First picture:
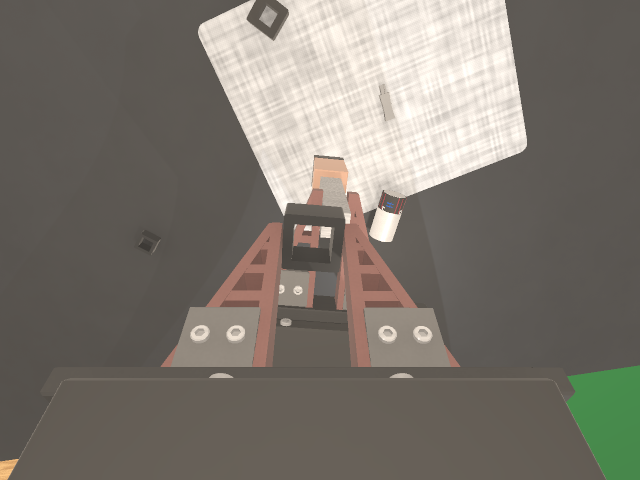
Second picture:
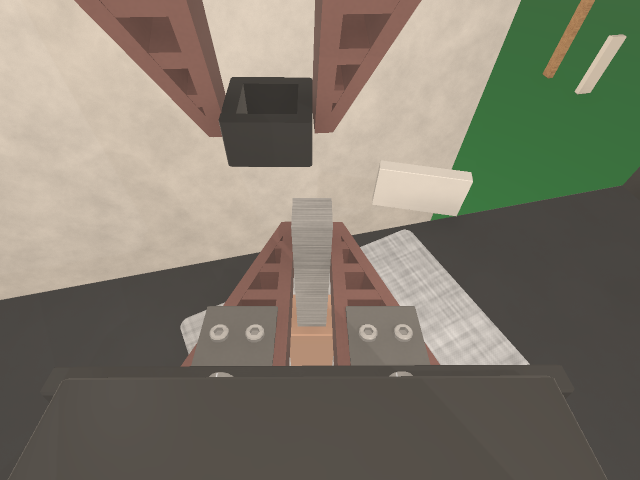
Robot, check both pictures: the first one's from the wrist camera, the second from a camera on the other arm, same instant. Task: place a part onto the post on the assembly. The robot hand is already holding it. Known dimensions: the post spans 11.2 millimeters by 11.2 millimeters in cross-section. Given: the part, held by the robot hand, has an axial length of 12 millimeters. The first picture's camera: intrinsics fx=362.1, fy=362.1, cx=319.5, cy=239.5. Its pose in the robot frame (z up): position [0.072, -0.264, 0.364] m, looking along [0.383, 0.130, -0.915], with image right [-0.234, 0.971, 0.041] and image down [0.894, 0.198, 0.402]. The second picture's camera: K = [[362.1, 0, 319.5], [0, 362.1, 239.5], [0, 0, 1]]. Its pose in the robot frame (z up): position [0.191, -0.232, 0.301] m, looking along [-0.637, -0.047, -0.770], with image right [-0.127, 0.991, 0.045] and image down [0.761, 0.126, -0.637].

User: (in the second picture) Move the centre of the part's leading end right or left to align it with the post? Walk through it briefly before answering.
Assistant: Leading end at (273, 142), post at (312, 212)
Gap along the axis ≈ 19.3 mm
Pushed straight on, it lands at (278, 200)
Its miss has a component of 33.0 px left
Scale that way ≈ 3.56 px/mm
Offset = 33.0 / 3.56 = 9.3 mm
=> right
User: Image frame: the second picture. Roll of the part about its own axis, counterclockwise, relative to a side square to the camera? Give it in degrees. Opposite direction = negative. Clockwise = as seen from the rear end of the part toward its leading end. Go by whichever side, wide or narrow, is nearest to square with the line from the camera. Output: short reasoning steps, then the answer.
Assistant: Across its leading end, its midline runs from (233, 142) to (312, 142)
Square to the camera, that would run from (233, 145) to (312, 140)
So it's rolled about 7° clockwise
=> -7
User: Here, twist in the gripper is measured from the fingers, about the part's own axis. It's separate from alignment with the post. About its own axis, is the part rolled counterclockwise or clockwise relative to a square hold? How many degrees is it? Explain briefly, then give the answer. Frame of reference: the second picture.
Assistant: Across its leading end, its midline runs from (233, 142) to (312, 142)
Square in the fingers, that would run from (233, 144) to (312, 141)
So it's rolled about 4° clockwise
=> clockwise, 4 degrees
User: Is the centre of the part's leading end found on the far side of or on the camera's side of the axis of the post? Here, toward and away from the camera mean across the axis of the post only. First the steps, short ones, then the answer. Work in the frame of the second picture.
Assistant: The second picture: leading end at (273, 142), post at (312, 212)
The first picture: leading end at (312, 230), post at (335, 225)
Let g be the gap along the axis, d the offset away from the second picture's camera, and s the offset to the right in the second picture
s ≈ -9.3 mm
In the second picture it looks 16.8 mm out along the axis: 0.7 g + 0.72 d + 0.05 s = 16.8
In the first picture it looks 0.6 mm out along the axis: 0.37 g - 0.91 d + 0.17 s = 0.6
Solving: g = 19.1 mm, d = 5.4 mm
=> far side
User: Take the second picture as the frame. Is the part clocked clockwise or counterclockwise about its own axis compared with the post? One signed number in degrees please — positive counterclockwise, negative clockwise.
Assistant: 0
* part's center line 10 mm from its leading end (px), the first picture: (312, 242)
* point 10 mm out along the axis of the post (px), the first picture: (336, 235)
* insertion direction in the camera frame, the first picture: [-0.02, -0.40, 0.92]
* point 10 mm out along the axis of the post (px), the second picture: (312, 184)
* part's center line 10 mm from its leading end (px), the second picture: (269, 104)
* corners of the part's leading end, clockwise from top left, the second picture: (238, 120), (312, 121), (312, 168), (227, 167)
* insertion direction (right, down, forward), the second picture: [-0.02, 0.64, 0.77]
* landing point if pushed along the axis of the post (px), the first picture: (312, 212)
